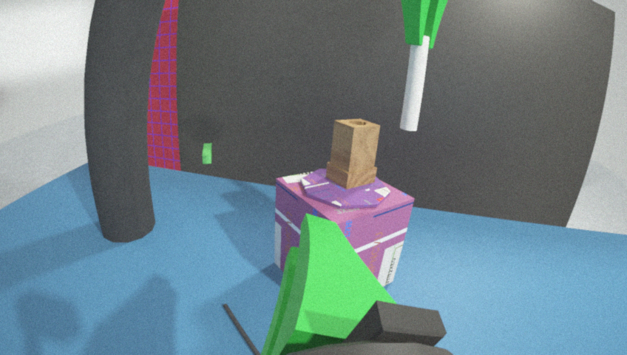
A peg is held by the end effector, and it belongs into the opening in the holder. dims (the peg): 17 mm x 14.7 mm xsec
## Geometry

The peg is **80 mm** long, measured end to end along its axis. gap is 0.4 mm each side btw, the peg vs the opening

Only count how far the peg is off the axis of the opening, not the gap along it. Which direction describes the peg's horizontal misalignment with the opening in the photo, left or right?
Right
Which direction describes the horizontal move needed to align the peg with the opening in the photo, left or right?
Left
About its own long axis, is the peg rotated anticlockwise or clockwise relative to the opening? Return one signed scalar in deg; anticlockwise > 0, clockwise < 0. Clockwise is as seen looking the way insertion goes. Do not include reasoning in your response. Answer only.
+12.6
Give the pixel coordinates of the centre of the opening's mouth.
[357, 122]
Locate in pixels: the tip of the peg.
[408, 128]
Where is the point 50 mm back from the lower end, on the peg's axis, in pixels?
[416, 71]
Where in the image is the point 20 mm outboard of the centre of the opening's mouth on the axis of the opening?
[359, 100]
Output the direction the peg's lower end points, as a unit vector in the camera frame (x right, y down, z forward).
[-0.08, 0.92, 0.39]
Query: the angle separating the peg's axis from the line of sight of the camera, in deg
78.4°
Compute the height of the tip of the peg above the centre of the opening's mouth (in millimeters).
1.4 mm
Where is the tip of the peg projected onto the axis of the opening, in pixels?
[357, 121]
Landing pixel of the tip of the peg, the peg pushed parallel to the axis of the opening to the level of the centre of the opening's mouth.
[407, 130]
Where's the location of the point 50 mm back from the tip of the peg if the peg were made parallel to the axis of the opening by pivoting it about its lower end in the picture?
[416, 71]
